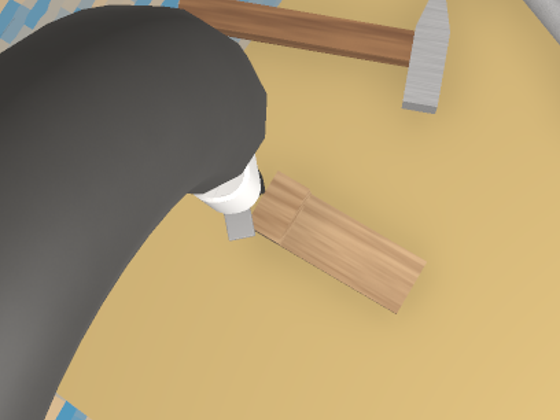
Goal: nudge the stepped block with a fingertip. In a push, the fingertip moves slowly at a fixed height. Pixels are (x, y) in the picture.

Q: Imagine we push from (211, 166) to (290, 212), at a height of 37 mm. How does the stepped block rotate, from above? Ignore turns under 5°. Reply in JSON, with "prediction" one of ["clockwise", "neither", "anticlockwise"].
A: {"prediction": "neither"}
